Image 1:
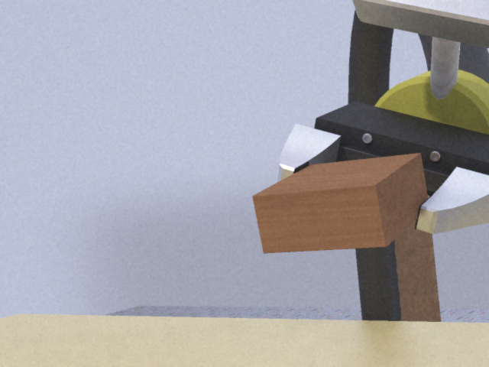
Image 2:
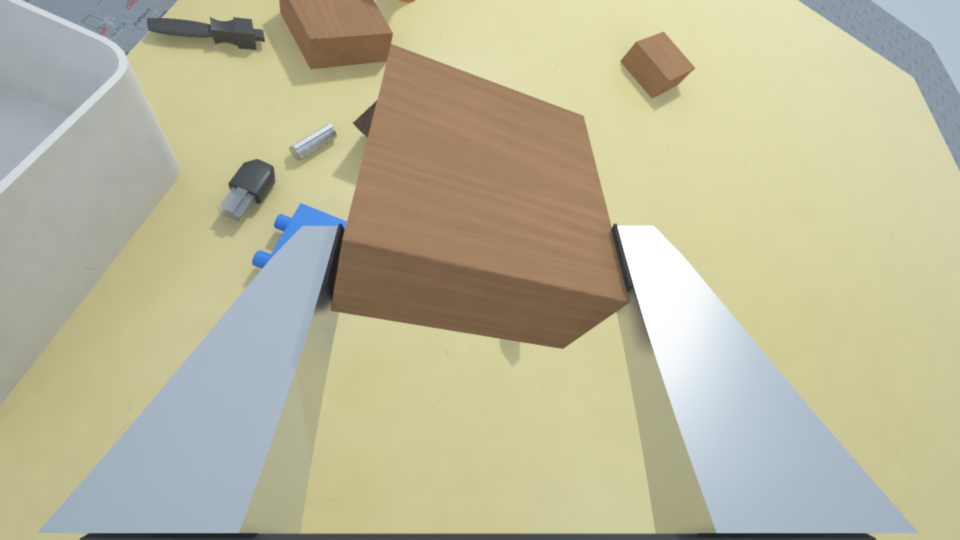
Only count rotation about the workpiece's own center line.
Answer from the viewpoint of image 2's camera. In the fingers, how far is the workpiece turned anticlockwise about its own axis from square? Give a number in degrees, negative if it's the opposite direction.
-21
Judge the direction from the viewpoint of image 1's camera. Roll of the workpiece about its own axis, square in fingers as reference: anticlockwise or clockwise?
anticlockwise
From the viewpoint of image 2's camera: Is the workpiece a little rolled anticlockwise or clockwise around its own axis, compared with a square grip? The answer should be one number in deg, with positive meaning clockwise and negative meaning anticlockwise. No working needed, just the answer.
21
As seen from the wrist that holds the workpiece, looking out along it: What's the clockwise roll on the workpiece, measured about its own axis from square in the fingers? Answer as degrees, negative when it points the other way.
21
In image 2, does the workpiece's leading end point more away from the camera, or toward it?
away
